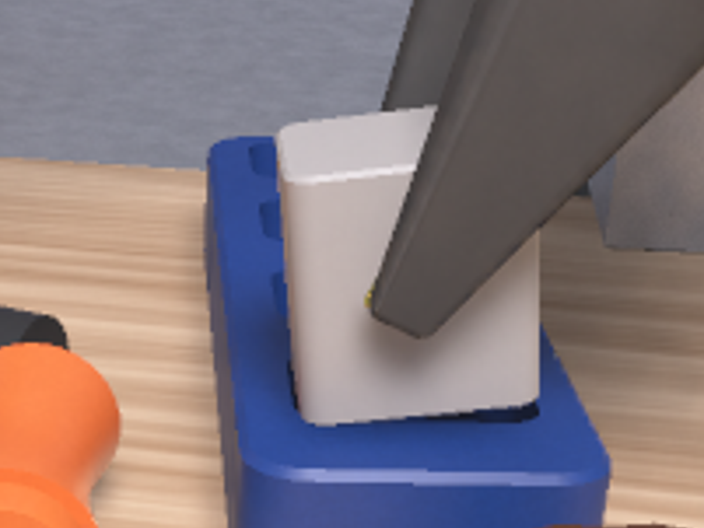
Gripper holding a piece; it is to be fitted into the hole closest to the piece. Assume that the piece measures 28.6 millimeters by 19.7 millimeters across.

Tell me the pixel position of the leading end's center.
(412, 383)
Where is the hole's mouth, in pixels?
(409, 387)
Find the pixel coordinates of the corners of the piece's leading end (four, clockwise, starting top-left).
(296, 362), (512, 339), (538, 405), (307, 428)
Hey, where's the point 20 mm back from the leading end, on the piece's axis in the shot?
(406, 232)
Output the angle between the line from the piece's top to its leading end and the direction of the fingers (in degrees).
33
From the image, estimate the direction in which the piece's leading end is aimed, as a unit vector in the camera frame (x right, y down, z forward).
[0.14, 0.85, 0.51]
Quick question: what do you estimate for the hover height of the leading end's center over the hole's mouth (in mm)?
3.2
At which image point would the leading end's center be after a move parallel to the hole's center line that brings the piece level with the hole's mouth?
(410, 407)
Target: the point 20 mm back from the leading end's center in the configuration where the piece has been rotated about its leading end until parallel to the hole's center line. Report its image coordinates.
(427, 227)
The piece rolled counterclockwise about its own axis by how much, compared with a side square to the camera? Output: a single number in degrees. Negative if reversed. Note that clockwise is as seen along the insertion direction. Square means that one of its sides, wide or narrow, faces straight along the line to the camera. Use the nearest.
+6
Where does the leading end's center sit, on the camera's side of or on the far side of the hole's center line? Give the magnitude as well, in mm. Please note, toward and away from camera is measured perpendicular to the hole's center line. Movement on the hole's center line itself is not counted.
6.5 mm to the camera's side
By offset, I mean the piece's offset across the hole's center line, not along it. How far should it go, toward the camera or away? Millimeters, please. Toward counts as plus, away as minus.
-6.5 mm
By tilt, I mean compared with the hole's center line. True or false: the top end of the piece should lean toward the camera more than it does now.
False
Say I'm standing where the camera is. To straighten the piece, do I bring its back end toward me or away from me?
Away
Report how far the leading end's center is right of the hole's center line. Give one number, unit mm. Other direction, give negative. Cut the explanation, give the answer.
+0.3
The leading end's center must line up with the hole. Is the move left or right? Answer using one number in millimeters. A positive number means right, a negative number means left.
-0.3
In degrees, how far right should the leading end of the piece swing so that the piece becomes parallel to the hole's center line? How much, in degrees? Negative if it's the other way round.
-7
